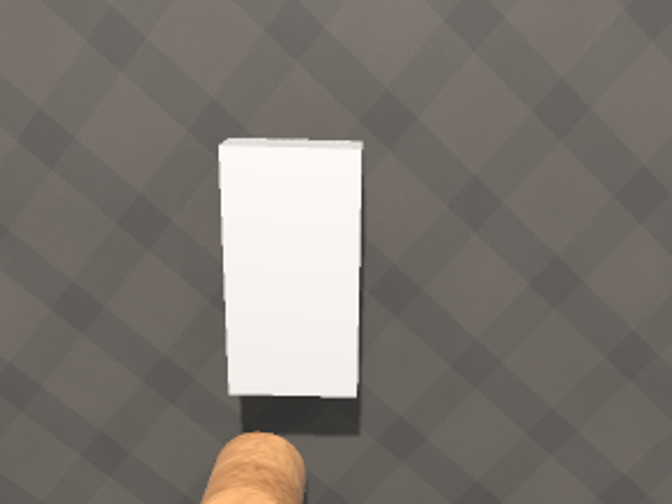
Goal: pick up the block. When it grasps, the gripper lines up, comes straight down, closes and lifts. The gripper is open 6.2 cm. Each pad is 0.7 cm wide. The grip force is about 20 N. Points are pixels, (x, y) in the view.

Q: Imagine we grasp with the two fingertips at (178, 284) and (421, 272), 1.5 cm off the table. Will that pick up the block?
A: Yes
